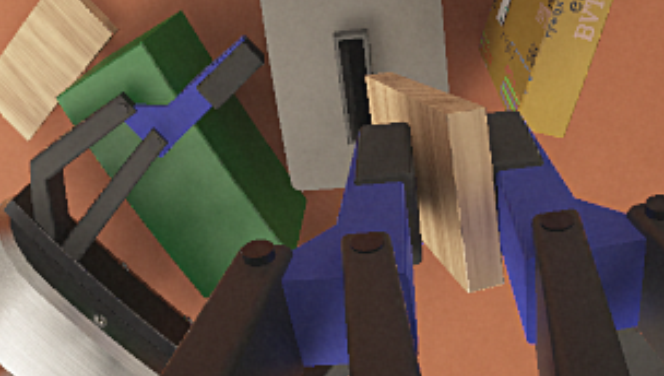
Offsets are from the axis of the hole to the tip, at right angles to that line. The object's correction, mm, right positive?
-8.8 mm
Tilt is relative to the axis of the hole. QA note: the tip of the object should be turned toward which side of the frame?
Right
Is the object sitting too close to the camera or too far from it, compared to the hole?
Too far
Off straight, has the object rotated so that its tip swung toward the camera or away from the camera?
Away from the camera
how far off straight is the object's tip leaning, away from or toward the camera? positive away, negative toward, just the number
+15°
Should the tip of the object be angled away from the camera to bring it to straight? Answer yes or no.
no
